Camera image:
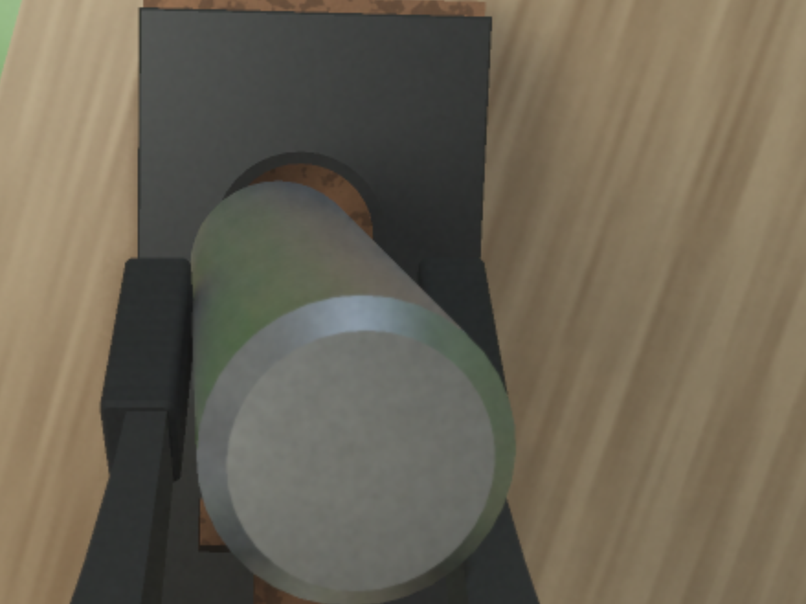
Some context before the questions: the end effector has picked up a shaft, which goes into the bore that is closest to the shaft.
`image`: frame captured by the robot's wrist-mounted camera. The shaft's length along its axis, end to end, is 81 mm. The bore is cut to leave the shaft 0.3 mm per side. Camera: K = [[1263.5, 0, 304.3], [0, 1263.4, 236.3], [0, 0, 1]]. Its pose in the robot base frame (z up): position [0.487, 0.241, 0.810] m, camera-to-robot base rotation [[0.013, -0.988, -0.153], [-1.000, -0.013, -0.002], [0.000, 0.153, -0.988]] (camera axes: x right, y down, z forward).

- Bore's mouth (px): (300,238)
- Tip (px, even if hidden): (276,264)
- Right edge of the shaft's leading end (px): (346,263)
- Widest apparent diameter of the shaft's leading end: 141 px
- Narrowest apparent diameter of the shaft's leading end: 137 px
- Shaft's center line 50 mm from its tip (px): (315,355)
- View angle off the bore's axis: 8.8 degrees
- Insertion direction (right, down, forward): [0.00, -0.15, 0.99]
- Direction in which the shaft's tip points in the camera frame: [-0.10, -0.15, 0.98]
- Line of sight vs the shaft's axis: 10.5 degrees
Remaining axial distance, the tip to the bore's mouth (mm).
Can't tell exactly when looking along the axis: roughly 28 to 49 mm. A look from the side would help.
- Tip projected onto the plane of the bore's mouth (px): (280,229)
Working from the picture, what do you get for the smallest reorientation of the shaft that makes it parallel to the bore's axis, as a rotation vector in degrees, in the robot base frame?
[-5, 0, 0]
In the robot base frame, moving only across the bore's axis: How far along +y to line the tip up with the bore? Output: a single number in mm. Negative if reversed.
-3
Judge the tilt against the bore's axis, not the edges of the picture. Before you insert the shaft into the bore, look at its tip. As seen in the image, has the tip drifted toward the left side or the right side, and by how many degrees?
The left side, 5.5 degrees
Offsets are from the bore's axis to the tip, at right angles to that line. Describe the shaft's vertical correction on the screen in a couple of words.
Move it down
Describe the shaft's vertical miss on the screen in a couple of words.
Too far up
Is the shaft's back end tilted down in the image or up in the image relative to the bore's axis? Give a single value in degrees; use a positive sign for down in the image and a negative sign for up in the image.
-0.3
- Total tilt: 5.5 degrees
